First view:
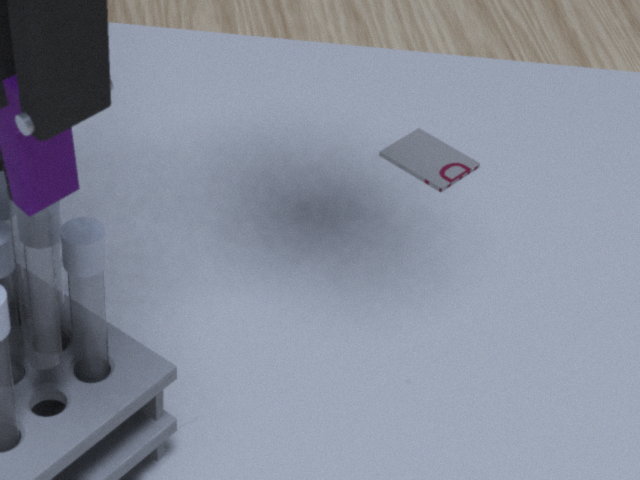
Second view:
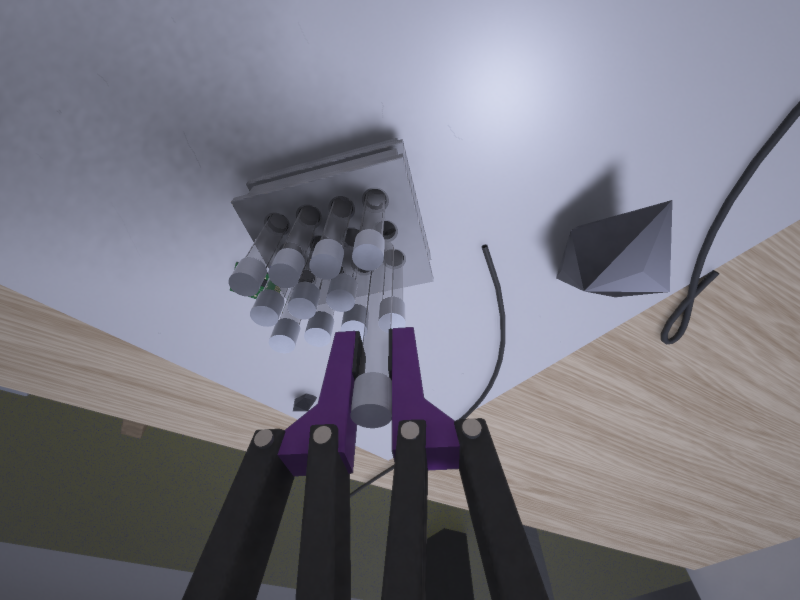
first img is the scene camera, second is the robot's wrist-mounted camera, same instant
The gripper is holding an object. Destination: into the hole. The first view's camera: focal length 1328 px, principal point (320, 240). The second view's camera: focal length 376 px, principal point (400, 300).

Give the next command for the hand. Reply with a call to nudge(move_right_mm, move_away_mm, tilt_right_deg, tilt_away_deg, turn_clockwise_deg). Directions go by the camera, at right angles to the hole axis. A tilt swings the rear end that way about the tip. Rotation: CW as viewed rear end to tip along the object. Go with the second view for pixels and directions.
nudge(0.0, 0.1, 0, 0, 0)
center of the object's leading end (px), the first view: (44, 357)
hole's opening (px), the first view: (47, 399)
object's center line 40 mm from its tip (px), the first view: (32, 242)
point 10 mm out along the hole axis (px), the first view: (45, 374)
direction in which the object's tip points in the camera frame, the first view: [-0.06, 0.76, 0.64]
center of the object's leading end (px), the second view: (383, 248)
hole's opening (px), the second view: (385, 231)
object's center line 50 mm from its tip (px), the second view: (378, 320)
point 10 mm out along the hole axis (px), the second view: (384, 241)
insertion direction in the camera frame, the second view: [0.00, -0.62, 0.78]
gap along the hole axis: 16.1 mm
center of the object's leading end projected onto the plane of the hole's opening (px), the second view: (385, 231)
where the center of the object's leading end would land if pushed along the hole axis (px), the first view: (48, 399)
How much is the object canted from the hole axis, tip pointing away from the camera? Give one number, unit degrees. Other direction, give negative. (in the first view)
0
